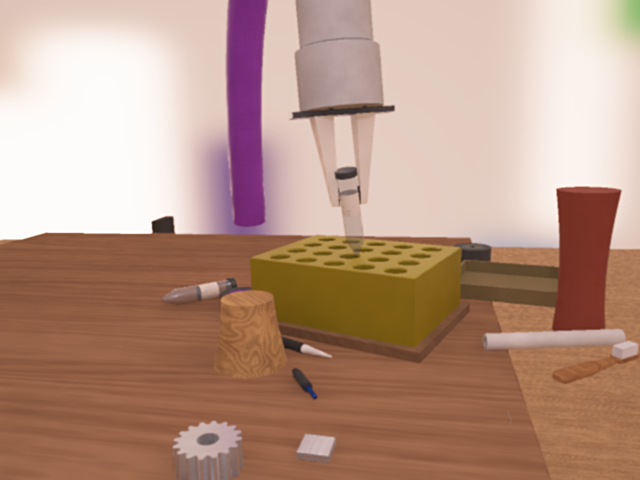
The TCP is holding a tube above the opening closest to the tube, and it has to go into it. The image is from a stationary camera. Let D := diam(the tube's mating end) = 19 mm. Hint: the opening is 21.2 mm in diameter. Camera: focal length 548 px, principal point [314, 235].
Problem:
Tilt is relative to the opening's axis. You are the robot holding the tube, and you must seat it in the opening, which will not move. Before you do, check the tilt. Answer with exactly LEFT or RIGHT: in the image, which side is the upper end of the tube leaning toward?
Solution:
LEFT

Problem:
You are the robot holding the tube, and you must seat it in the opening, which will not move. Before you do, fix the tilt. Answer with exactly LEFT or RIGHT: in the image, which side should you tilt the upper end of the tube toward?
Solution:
RIGHT

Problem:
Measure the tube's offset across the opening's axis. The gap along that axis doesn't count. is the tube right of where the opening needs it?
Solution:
yes

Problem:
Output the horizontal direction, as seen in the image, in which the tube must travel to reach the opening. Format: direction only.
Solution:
left

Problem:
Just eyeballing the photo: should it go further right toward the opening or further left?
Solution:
It should go further left.

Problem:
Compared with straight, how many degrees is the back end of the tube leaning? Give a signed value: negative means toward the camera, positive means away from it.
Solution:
-11°

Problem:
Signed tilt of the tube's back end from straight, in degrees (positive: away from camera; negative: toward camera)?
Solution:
-11°

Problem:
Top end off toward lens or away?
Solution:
toward
